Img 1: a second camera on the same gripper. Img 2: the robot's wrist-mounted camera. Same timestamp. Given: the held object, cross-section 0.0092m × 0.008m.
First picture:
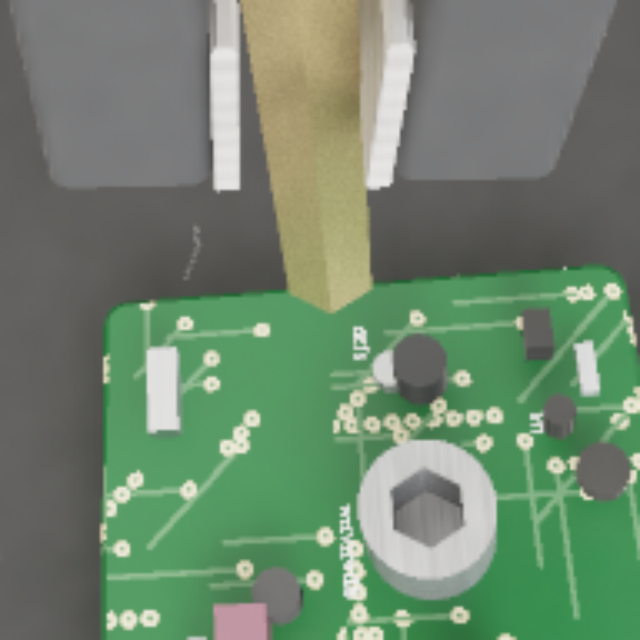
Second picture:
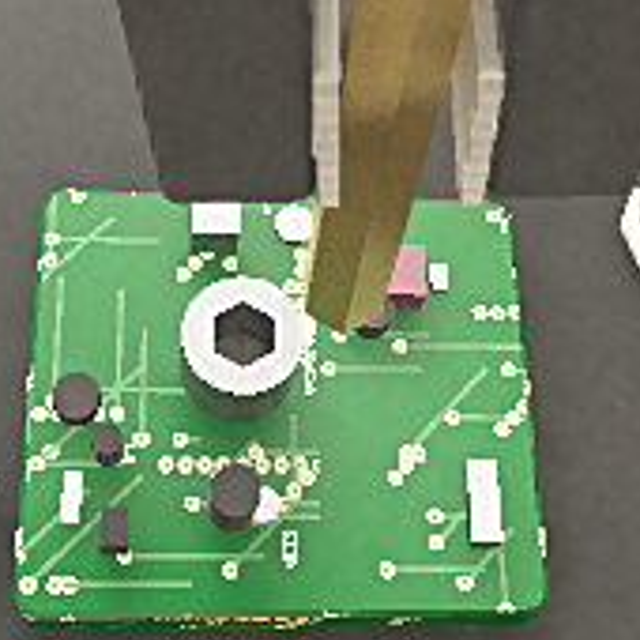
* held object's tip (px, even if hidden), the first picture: (329, 271)
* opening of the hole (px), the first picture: (427, 507)
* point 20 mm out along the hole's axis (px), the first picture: (421, 460)
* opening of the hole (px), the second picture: (243, 334)
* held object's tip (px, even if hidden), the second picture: (341, 295)
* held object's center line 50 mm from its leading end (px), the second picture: (397, 43)
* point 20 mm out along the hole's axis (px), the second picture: (254, 274)
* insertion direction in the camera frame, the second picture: [-0.11, 0.51, 0.85]
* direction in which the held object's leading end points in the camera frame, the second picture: [-0.07, 0.51, 0.86]
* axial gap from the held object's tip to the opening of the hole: 44.1 mm
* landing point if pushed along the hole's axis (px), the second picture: (298, 427)
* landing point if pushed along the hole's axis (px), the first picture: (358, 407)
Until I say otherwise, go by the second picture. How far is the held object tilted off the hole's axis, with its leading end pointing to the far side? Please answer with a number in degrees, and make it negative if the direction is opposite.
1
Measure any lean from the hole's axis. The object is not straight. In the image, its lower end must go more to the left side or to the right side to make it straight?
left
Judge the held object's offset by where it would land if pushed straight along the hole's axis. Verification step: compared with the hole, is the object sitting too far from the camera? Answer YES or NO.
NO
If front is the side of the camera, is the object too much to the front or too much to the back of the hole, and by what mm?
Too much to the front, 10.4 mm.
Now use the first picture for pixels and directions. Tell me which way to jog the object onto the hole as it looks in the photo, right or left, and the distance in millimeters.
Right, 6.1 millimeters
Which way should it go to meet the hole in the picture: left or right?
Right
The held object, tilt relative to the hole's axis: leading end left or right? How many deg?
left, 2°
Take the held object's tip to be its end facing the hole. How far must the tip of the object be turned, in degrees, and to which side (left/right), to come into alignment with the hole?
2 degrees, right
